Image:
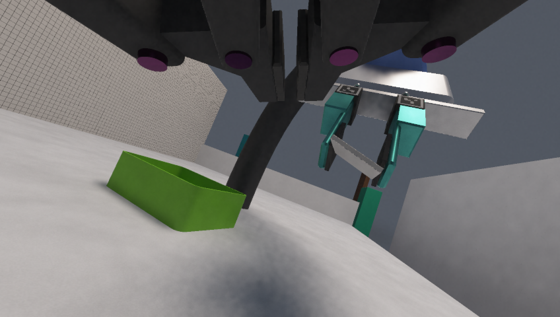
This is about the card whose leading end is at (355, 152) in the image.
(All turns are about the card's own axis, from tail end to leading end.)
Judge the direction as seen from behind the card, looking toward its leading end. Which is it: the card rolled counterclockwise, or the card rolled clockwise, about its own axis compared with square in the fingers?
Counterclockwise
